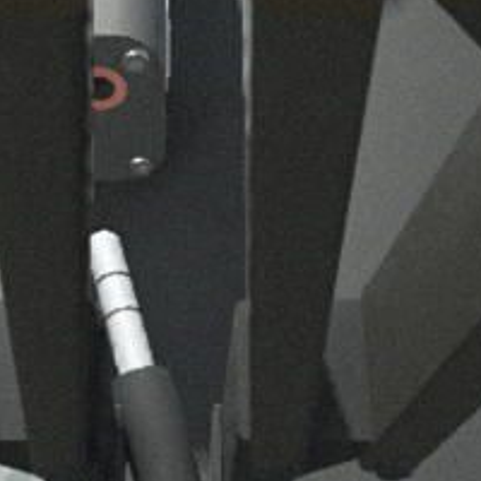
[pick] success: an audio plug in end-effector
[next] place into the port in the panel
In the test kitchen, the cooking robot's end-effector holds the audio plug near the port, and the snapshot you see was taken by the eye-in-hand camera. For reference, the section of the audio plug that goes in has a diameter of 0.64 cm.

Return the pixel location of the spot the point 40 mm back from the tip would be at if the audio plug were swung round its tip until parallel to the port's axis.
[93, 428]
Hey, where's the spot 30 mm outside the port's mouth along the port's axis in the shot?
[94, 202]
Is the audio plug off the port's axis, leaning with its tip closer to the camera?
Yes
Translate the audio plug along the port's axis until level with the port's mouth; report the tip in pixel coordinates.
[109, 74]
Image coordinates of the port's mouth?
[99, 88]
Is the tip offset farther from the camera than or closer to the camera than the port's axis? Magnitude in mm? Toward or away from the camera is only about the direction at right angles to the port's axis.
Closer, 3.8 mm
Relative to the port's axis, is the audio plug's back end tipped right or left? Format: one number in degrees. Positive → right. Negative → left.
15
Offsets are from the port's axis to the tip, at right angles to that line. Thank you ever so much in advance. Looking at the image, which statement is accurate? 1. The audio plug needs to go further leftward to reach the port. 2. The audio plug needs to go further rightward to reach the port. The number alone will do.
1
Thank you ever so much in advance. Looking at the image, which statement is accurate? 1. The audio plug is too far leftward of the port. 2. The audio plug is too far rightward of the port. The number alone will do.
2
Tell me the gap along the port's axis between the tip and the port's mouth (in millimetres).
41.9 mm
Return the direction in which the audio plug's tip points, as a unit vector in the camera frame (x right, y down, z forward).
[-0.25, -0.91, 0.33]
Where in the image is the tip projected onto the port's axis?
[91, 251]
